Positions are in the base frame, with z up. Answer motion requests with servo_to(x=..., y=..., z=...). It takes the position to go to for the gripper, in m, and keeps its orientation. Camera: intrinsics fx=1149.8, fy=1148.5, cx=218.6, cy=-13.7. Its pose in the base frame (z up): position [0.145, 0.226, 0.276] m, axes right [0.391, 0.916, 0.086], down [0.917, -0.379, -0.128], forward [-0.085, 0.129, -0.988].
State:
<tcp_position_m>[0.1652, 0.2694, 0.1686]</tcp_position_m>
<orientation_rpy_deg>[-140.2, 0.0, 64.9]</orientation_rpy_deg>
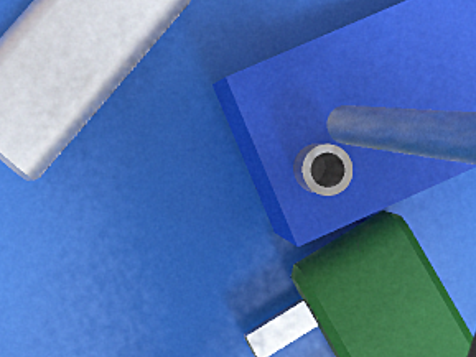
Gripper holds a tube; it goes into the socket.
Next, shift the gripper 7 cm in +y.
servo_to(x=0.1652, y=0.3394, z=0.1686)
